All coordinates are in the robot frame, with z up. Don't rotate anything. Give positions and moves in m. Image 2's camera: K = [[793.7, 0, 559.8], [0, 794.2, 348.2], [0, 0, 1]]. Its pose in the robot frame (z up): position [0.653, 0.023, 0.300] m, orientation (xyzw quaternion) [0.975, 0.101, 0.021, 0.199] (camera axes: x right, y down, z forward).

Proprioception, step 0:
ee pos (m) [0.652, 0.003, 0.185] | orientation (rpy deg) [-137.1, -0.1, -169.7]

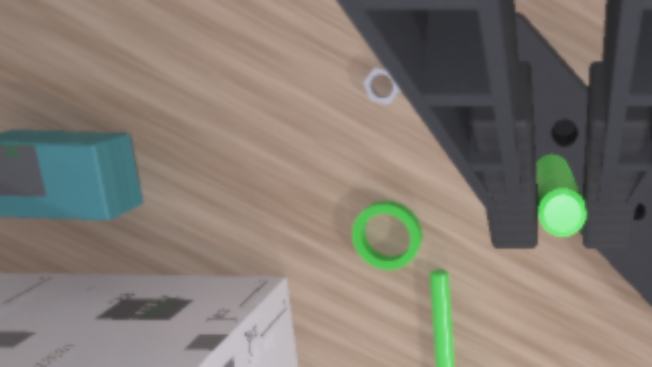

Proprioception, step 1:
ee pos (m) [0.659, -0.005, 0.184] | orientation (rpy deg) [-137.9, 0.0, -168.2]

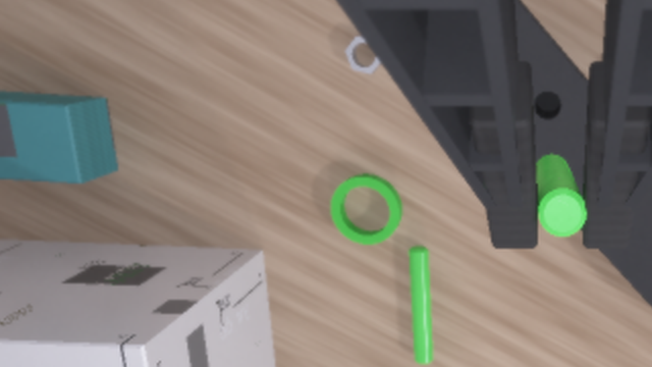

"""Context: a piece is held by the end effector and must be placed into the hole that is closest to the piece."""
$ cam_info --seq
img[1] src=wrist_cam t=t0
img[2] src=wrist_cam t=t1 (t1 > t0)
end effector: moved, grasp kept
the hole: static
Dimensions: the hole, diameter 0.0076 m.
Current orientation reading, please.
[-137.9, 0.0, -168.2]

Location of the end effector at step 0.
[0.652, 0.003, 0.185]

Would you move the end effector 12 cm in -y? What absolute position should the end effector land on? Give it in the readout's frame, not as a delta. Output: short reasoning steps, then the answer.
Now at [0.659, -0.005, 0.184]
Move by [0.000, -0.120, 0.000]
x: 0.659 + 0.000 = 0.659
y: -0.005 - 0.120 = -0.125
z: 0.184 + 0.000 = 0.184
Answer: [0.659, -0.125, 0.184]
